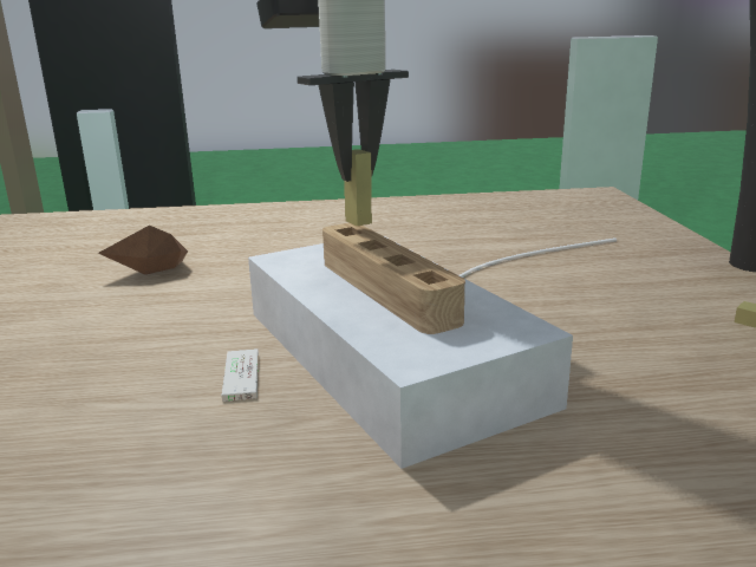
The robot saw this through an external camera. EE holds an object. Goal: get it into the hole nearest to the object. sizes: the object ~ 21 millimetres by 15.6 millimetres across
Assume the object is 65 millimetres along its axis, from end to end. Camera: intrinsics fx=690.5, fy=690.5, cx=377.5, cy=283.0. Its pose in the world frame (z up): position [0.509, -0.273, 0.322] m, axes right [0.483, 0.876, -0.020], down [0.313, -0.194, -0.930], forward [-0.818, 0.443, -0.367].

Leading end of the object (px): (358,222)
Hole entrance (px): (348,231)
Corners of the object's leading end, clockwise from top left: (345,221), (359,218), (371,223), (357,226)
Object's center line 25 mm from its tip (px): (357,195)
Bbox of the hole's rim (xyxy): [334, 226, 363, 236]
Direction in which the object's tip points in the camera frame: [0.01, 0.93, 0.36]
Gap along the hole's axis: 8.7 mm
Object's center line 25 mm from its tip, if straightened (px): (357,195)
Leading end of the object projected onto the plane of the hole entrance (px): (358,231)
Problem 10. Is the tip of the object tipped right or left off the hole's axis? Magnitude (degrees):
1° left
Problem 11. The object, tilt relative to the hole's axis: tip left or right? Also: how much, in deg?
1° left
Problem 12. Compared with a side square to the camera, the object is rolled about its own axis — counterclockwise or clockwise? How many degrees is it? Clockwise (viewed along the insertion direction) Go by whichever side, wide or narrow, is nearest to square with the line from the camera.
31° counterclockwise
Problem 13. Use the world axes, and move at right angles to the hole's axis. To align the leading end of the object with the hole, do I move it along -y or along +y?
-y
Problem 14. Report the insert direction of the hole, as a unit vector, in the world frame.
[0.00, 0.00, -1.00]
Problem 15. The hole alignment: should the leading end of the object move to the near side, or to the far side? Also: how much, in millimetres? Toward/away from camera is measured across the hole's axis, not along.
Can't tell exactly from this view: somewhere between 10.0 mm to the near side and 5.0 mm to the far side. I'd look again from closer, or from another side.
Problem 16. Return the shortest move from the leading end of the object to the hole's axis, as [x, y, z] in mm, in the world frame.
[-4.8, -8.0, 0.0]
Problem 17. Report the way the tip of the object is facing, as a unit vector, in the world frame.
[0.00, -0.01, -1.00]
